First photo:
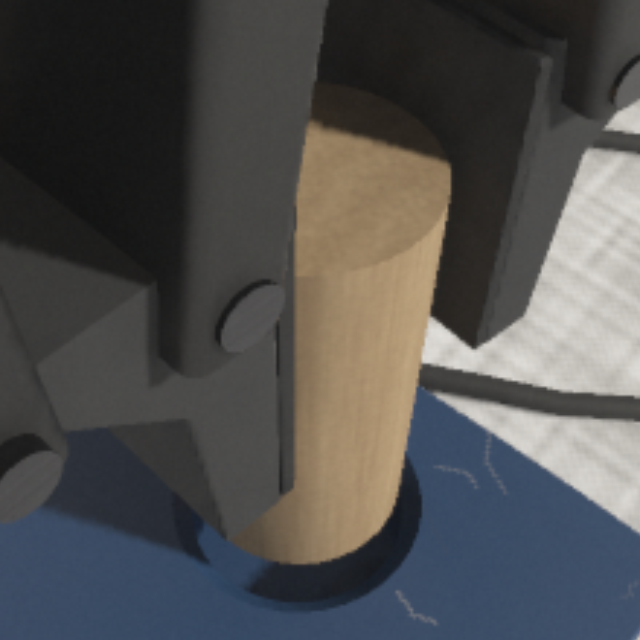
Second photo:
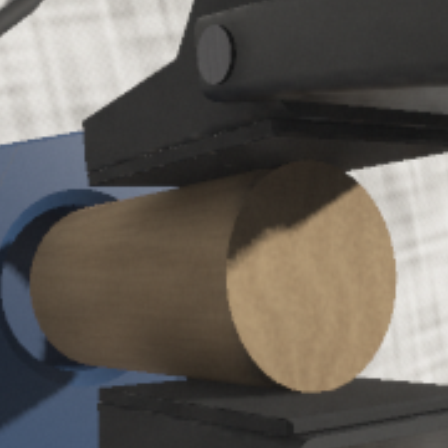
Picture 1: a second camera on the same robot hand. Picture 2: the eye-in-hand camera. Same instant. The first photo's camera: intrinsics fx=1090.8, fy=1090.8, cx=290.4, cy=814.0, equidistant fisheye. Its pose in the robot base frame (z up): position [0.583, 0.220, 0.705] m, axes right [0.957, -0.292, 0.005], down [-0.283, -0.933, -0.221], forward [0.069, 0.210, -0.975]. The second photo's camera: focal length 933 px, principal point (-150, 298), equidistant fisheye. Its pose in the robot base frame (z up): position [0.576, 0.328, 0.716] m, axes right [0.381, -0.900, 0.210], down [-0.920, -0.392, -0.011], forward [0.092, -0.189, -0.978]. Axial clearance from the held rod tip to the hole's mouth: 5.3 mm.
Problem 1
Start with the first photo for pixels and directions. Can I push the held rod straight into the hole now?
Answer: Yes. It's lined up and straight, so slide it straight in.
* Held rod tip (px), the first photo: (298, 474)
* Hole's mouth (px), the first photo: (297, 499)
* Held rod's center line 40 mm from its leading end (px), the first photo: (301, 205)
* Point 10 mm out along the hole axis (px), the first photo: (298, 451)
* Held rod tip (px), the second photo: (102, 286)
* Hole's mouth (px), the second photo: (84, 287)
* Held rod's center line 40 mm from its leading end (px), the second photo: (293, 277)
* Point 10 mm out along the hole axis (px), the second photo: (119, 285)
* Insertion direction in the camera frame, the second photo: [-0.21, 0.01, 0.98]
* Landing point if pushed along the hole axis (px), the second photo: (84, 287)
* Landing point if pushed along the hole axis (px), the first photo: (297, 499)
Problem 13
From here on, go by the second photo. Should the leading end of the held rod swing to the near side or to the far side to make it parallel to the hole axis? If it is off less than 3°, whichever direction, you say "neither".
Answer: neither
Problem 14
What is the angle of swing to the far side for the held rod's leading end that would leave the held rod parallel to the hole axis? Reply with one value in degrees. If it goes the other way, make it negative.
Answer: 0
